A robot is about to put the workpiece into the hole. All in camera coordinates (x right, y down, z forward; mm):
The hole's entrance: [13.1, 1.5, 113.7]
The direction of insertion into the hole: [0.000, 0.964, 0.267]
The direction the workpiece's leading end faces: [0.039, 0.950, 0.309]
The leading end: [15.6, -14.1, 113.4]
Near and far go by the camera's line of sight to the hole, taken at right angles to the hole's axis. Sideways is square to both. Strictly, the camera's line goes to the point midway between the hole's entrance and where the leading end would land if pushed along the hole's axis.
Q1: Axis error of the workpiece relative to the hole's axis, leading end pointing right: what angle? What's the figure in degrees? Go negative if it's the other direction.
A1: 2
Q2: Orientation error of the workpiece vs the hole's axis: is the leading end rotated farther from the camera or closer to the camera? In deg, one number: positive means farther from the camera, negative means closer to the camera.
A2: 3
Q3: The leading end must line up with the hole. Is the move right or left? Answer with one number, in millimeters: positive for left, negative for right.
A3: 2.0
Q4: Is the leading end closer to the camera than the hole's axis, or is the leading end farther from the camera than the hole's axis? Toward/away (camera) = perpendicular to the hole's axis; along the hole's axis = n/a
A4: farther
